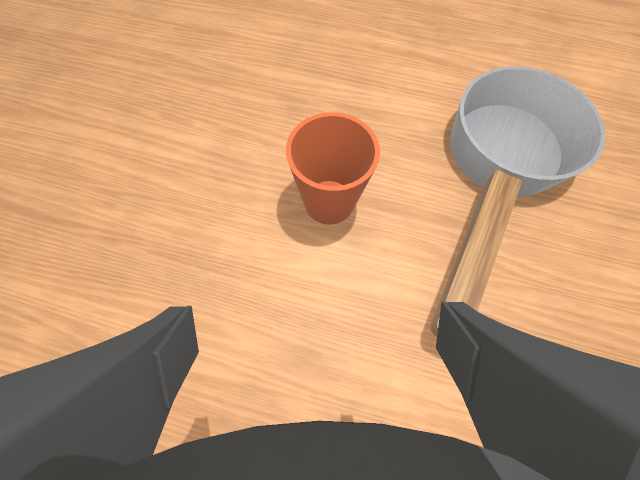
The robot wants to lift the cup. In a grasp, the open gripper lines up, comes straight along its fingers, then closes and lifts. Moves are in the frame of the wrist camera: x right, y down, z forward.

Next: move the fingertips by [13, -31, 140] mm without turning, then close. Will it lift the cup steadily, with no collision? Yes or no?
No
